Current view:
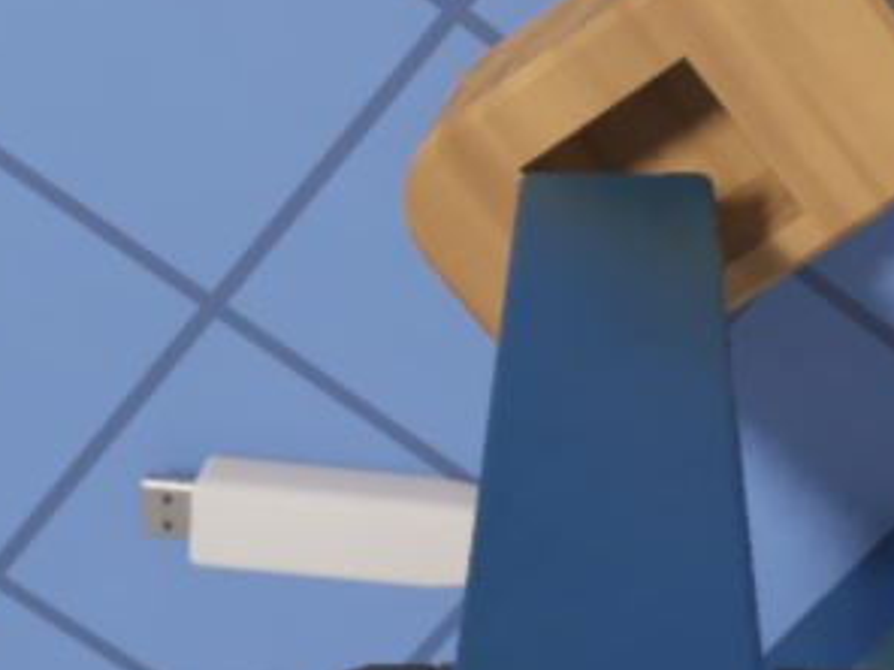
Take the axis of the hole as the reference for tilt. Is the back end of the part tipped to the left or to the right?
right
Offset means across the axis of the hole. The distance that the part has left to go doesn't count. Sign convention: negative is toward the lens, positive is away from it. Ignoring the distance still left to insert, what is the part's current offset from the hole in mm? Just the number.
8.1
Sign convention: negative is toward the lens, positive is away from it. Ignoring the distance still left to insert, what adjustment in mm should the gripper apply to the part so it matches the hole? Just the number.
-8.1
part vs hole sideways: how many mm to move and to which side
3.2 mm, right
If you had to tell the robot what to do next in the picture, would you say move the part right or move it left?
I'd say move it right.
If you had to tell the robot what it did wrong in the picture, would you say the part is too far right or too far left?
I'd say it's too far left.
